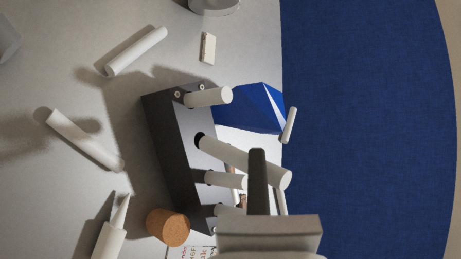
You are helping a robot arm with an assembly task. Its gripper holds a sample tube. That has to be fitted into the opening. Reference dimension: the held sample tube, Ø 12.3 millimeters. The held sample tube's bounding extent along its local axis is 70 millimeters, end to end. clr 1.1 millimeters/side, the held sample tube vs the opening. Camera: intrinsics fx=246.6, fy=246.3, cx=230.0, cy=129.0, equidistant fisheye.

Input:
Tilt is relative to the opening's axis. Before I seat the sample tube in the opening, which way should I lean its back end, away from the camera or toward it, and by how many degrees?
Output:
Away from the camera, by 2 degrees.
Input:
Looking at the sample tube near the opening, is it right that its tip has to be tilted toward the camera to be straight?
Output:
Yes
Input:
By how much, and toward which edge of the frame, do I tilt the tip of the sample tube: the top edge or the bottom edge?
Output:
17° toward the bottom edge
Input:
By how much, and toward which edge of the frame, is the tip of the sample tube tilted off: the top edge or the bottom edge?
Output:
17° toward the top edge
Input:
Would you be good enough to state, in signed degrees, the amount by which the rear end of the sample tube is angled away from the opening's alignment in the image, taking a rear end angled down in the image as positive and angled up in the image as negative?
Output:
+17°
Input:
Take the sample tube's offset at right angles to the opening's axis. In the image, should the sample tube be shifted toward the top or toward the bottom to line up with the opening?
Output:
Toward the top
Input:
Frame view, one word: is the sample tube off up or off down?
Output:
down
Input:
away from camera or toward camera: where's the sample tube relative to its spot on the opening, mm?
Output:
toward camera, 14.2 mm
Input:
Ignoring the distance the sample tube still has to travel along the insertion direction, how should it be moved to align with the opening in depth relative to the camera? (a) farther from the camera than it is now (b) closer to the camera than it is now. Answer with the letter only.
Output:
a
